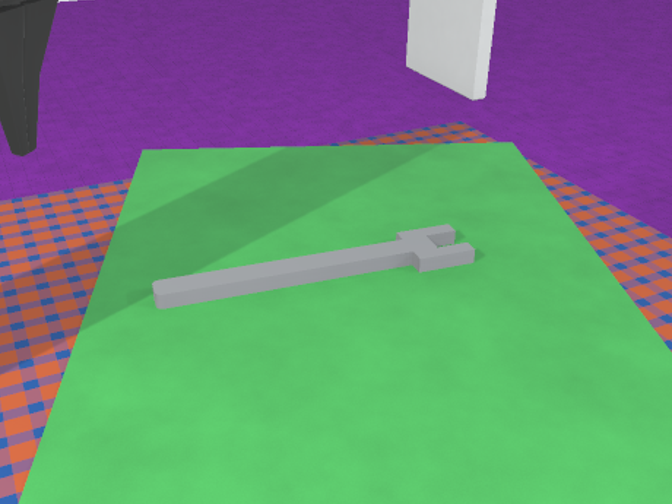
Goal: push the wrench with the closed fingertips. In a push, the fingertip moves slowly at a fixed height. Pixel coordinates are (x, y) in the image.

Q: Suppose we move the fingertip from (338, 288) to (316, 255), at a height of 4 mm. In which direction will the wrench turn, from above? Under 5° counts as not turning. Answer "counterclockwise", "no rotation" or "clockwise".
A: clockwise
